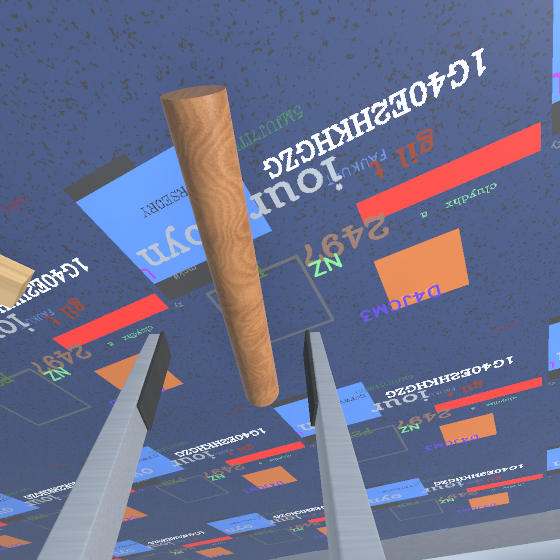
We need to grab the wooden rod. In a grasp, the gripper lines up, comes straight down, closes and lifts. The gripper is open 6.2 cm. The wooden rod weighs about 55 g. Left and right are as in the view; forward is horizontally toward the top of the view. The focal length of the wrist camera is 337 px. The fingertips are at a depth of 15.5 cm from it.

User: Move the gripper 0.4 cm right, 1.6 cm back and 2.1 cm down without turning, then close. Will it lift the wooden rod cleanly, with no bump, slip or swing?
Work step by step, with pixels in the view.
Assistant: Open fingertips: (190, 333) and (306, 331)
Their height above the table: 3.0 cm
Way in: clear.
Between the pads: nothing. They close 0.6 cm short of it.
Answer: No

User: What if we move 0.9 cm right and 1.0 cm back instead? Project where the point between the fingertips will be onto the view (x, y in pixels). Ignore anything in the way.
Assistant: (257, 357)

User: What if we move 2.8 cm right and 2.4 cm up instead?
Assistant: (301, 386)

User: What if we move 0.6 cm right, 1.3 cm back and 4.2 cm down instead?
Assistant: (253, 302)
